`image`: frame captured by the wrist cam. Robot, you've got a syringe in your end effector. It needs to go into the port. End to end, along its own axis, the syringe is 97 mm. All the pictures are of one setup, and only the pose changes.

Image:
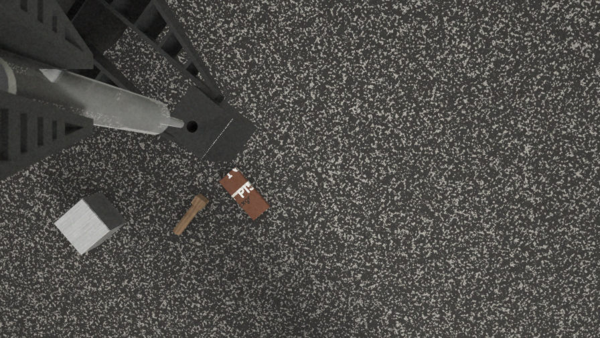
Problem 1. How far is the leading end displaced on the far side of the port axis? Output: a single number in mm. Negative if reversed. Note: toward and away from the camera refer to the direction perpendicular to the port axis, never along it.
0
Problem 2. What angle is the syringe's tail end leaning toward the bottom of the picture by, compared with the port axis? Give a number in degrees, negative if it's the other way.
0.0
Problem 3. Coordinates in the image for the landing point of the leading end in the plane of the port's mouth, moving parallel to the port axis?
(192, 126)

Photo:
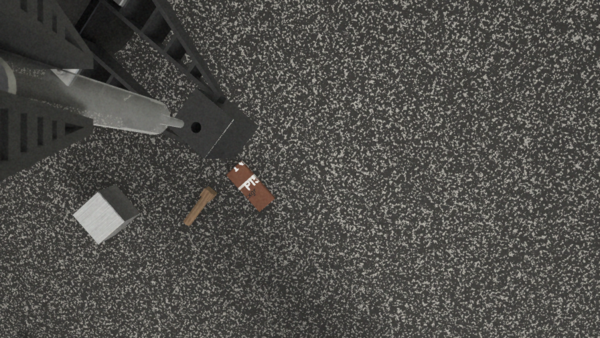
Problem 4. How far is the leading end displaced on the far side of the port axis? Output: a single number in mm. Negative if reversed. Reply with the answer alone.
-4
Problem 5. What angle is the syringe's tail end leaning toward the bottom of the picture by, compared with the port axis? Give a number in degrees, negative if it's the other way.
-2.3
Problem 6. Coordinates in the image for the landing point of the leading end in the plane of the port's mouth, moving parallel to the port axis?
(204, 127)

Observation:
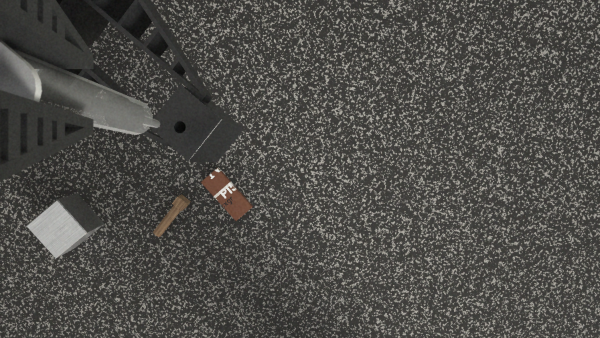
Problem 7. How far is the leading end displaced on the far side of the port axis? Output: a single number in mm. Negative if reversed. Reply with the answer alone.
6
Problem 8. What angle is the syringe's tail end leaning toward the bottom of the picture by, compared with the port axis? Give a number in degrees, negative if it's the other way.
-1.4
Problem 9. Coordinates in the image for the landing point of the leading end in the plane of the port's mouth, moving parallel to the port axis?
(166, 126)

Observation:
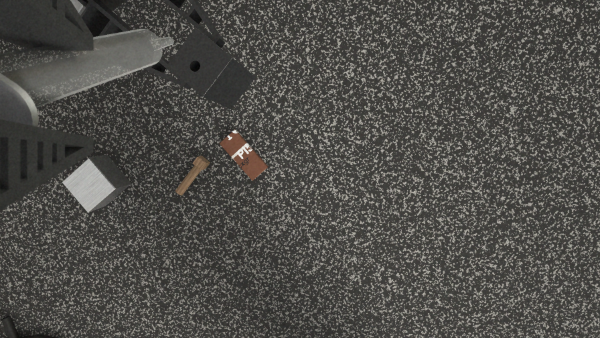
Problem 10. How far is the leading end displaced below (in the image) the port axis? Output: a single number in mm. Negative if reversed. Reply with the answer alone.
-2
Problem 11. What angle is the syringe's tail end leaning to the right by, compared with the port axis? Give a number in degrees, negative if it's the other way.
1.1
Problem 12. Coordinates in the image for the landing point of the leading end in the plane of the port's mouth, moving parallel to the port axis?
(202, 62)

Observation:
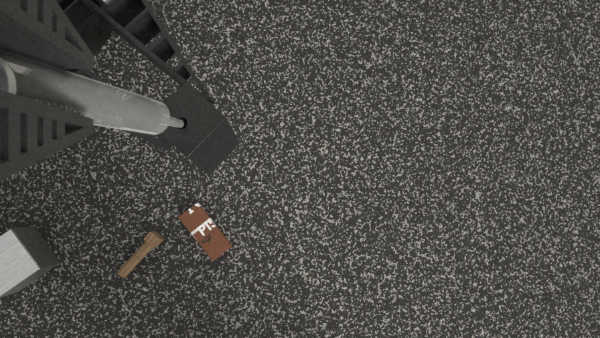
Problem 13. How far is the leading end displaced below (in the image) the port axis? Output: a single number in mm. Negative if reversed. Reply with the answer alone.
1
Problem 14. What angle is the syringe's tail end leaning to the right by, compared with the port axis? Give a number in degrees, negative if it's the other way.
-10.2
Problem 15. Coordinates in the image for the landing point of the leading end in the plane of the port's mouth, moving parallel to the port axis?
(182, 126)
